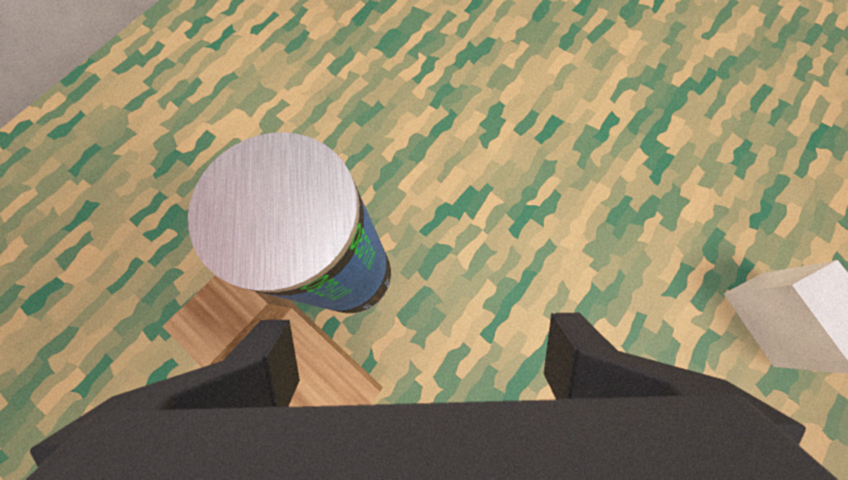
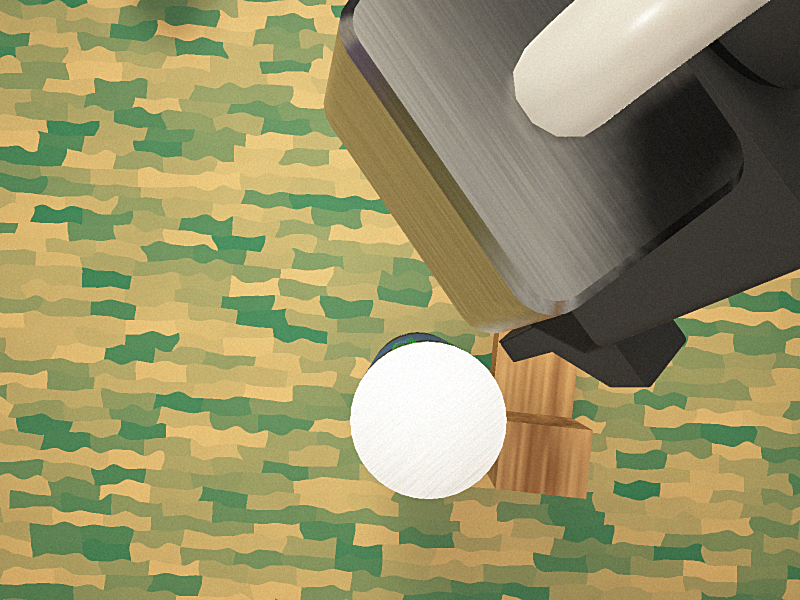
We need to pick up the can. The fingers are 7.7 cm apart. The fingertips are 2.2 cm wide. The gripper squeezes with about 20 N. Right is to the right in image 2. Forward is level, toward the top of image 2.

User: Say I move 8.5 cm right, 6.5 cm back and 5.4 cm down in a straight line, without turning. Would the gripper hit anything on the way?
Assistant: No.
